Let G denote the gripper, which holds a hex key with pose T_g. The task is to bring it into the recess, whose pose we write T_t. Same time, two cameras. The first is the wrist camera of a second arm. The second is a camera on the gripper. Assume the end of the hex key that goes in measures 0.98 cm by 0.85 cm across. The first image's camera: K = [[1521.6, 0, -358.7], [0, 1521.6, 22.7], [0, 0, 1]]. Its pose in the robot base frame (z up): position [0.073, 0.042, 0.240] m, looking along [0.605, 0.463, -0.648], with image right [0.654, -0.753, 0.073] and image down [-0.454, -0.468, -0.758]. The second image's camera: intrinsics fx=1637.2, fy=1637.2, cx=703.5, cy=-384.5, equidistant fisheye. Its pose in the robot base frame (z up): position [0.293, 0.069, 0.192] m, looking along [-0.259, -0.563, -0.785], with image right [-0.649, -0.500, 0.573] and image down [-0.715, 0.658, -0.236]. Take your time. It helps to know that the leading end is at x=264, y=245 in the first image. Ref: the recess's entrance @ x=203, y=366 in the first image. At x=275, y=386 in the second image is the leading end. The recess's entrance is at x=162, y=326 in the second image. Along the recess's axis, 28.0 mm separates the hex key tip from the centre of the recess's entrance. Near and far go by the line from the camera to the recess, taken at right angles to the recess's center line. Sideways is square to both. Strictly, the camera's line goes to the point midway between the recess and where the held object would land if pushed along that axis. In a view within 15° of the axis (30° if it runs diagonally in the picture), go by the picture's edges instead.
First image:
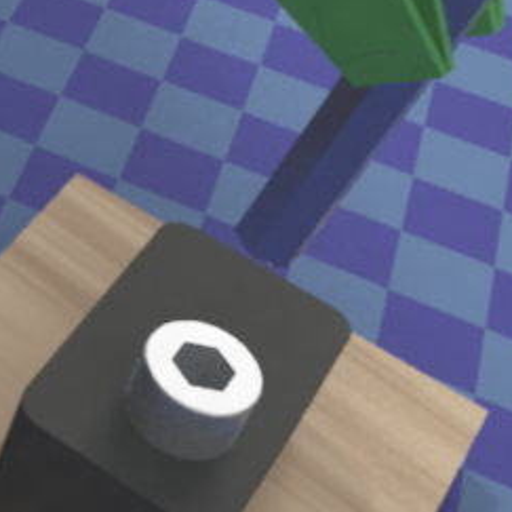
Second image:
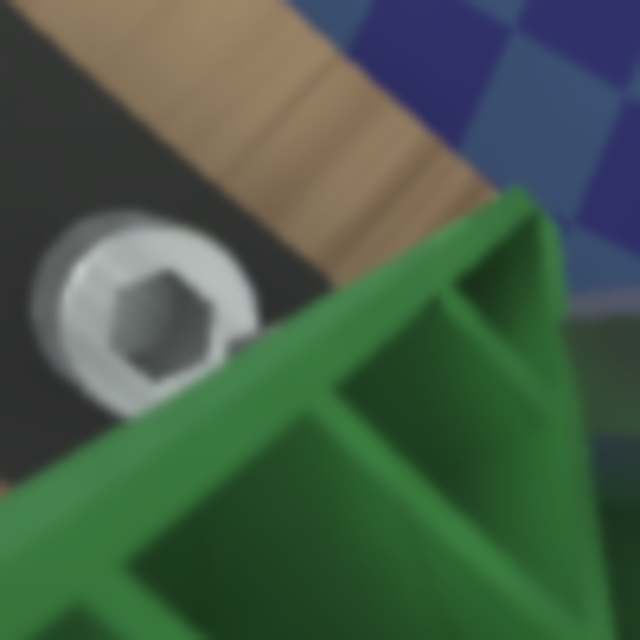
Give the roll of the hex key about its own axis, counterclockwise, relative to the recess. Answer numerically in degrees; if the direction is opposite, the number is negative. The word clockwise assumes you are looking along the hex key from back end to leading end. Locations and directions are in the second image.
-8
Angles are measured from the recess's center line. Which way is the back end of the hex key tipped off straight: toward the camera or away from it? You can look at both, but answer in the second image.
The back end is tipped toward the camera.
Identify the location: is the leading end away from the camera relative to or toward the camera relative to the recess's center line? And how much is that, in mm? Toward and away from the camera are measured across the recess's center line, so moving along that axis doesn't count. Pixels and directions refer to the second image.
0.0 mm
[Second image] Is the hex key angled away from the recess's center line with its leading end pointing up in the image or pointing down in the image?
Down
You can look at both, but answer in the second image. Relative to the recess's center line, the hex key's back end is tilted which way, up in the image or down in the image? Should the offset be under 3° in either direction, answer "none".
Up
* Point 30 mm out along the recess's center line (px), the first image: x=269, y=236
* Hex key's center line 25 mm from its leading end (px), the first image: x=357, y=118
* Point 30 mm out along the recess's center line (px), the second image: x=285, y=391
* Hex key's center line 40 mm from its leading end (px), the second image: x=524, y=394
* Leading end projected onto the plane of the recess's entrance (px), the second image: x=162, y=326
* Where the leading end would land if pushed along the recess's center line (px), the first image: x=203, y=366
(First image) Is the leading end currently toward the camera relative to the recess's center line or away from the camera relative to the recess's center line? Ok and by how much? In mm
0.0 mm
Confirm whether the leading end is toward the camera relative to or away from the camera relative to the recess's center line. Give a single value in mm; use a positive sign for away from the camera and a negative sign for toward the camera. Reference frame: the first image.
0.0
